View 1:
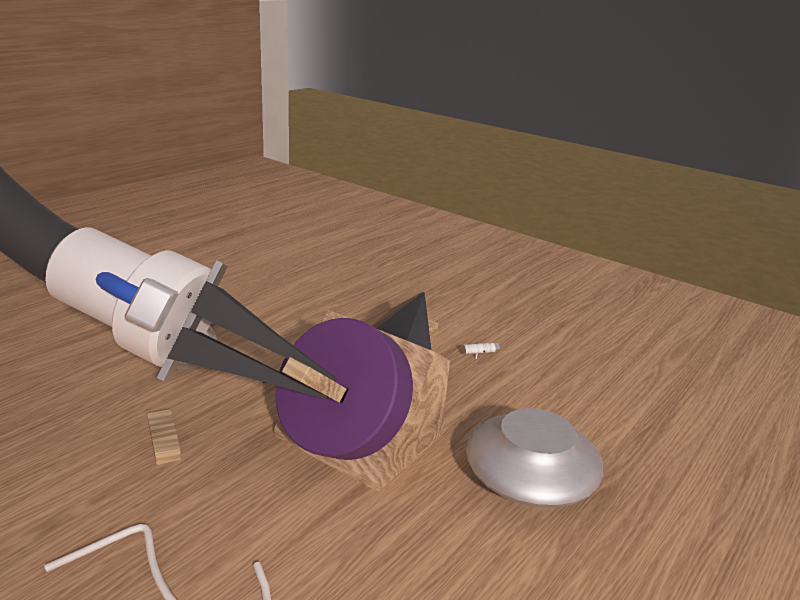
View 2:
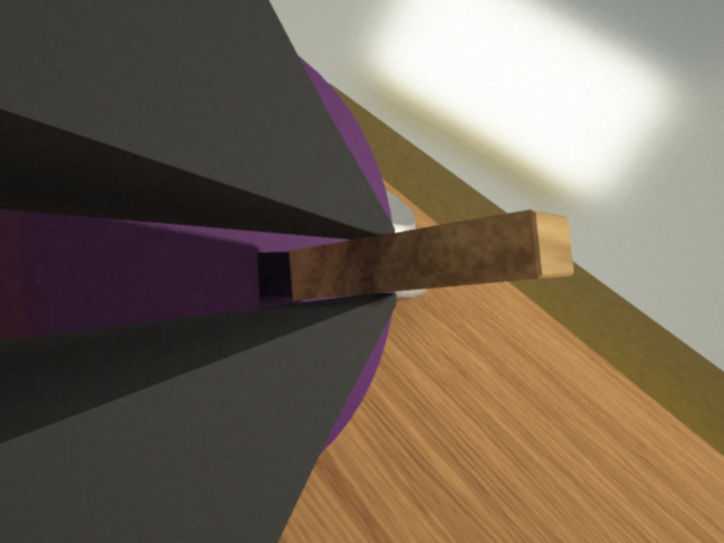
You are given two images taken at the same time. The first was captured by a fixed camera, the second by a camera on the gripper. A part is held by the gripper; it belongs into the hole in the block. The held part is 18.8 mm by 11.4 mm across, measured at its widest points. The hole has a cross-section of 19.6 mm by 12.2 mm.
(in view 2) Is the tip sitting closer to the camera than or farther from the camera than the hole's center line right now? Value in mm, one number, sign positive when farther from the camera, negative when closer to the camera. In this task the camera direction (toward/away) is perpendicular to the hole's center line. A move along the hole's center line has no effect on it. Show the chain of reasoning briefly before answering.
View 2: tip at [317, 274], hole at [288, 276]
View 1: tip at [333, 390], hole at [335, 391]
Let g be the gap along the axis, d the offset away from view 2's camera, and s the offset downward in view 2
s ≈ -0.3 mm
In view 2 it looks 6.8 mm out along the axis: 0.71 g + 0.71 d = 6.8
In view 1 it looks 1.4 mm out along the axis: 0.53 g - 0.84 d + 0.11 s = 1.4
Solving: g = 6.9 mm, d = 2.7 mm
So: 2.7

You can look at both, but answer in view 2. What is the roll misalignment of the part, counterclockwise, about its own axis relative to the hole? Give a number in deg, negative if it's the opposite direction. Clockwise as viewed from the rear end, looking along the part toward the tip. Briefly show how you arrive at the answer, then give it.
Across its tip, its midline runs from [315, 253] to [318, 296]
Matched to the hole, that would run from [314, 253] to [319, 296]
So it's rolled about 2° clockwise
So: -2

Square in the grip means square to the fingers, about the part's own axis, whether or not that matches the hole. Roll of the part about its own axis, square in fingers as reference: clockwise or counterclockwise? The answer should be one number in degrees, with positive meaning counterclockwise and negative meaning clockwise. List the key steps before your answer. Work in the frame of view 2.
Across its tip, its midline runs from [315, 253] to [318, 296]
Square in the fingers, that would run from [315, 253] to [318, 296]
So it's rolled about 0°
So: 0

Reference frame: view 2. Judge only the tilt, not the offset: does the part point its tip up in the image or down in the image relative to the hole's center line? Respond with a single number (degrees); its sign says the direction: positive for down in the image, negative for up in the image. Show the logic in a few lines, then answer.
Tip at [317, 274]
50 mm back along its center line: [518, 249]
If it were straight, that would be at [519, 272]
The difference has a component of 23.1 px up in the image
At about 5.43 px/mm, that's 23.1 / 5.43 = 4.3 mm
Its rear end leans asin(4.3 / 50) = 5° that way, so its tip points down in the image
So: 5
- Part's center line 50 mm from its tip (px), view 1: [300, 372]
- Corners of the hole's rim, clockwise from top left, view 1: [329, 379], [348, 388], [342, 403], [322, 394]
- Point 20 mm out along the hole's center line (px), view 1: [322, 386]
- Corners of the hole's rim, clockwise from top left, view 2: [257, 252], [314, 250], [316, 297], [259, 305]
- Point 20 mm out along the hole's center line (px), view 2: [353, 275]
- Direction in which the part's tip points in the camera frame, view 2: [-0.79, 0.10, 0.60]
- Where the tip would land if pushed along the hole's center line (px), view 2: [296, 275]
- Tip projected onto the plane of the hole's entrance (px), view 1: [338, 392]

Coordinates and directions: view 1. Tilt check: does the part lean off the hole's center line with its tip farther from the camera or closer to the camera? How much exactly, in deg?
0°

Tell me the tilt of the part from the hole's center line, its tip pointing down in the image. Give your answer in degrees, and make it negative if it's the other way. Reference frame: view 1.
5

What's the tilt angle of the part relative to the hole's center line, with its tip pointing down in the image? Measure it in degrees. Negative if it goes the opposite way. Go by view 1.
5
